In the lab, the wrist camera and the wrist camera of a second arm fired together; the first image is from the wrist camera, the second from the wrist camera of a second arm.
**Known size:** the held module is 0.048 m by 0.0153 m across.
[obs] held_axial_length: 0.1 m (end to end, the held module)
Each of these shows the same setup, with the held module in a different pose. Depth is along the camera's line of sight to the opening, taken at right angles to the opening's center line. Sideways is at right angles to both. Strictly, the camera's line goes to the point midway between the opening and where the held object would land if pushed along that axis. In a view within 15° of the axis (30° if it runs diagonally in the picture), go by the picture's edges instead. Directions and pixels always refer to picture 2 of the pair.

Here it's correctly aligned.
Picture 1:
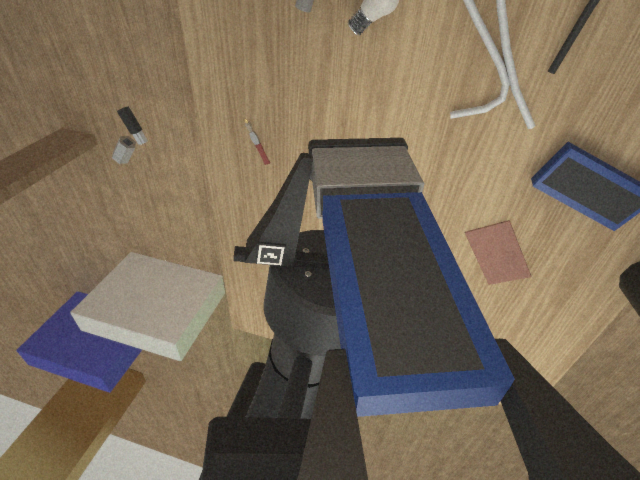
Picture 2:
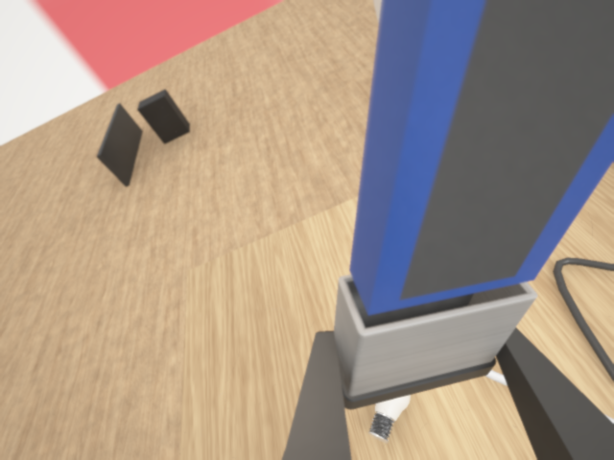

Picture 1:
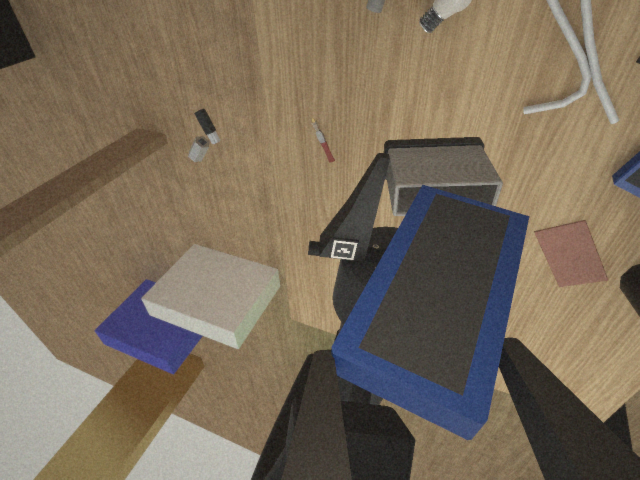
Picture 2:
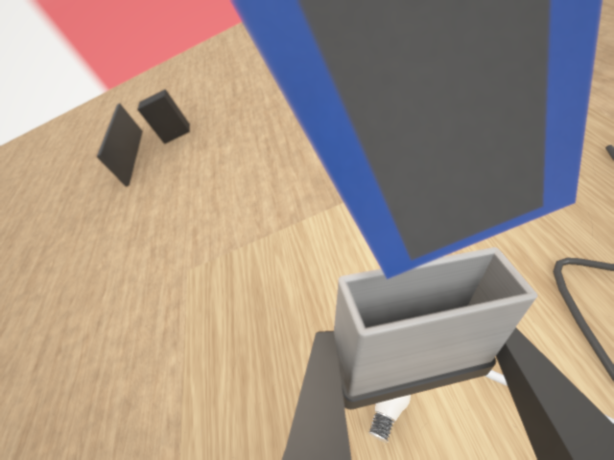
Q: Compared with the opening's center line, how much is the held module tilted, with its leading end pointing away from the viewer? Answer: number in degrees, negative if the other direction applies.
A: +19
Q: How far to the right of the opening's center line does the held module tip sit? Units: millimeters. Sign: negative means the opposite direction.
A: +0.7
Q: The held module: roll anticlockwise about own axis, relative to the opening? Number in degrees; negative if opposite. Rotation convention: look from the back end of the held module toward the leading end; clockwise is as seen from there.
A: -5
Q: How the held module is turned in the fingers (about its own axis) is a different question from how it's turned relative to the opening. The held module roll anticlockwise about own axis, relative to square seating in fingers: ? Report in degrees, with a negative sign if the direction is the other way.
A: 0
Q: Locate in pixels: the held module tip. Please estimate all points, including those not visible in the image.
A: [463, 224]

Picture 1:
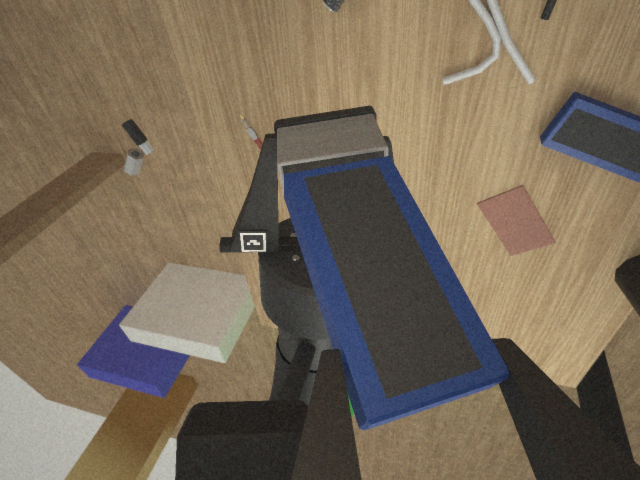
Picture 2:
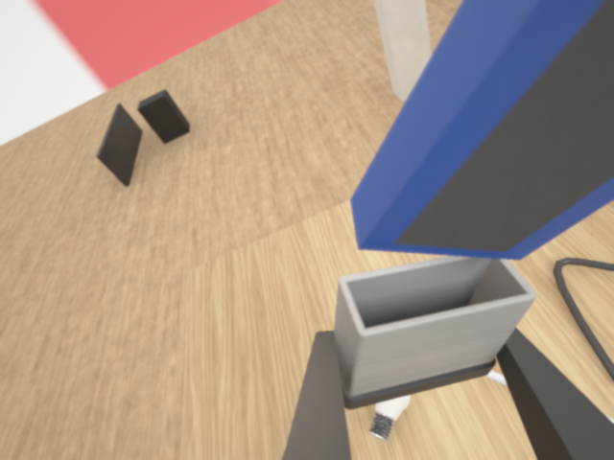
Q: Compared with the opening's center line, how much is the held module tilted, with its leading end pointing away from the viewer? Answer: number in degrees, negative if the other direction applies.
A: +6
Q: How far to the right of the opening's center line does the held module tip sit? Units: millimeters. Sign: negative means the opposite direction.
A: -5.2
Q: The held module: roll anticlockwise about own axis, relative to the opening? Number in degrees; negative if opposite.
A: -8
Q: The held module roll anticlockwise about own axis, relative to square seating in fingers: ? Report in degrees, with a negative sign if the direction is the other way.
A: -2
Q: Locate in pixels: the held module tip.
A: [434, 232]

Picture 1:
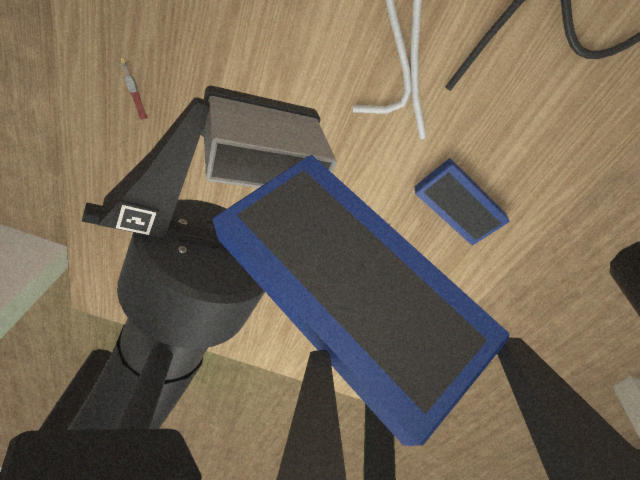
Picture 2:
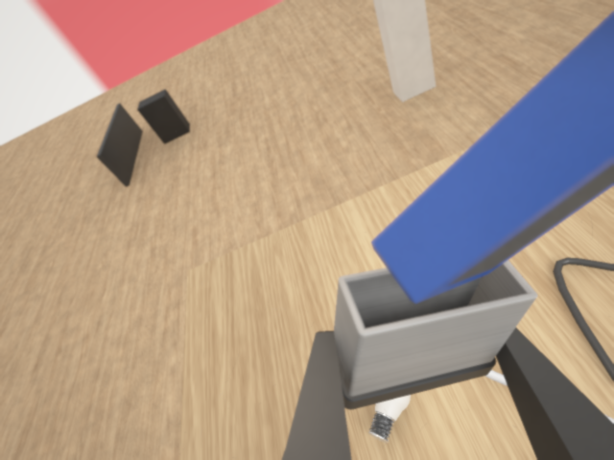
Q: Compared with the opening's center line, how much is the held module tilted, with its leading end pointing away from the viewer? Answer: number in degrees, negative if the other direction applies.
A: -21
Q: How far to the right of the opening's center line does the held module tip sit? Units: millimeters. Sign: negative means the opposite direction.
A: -2.2
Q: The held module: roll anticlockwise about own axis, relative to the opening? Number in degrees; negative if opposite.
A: +22
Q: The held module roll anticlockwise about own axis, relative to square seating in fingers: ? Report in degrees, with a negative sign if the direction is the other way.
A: -4
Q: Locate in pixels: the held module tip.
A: [435, 263]
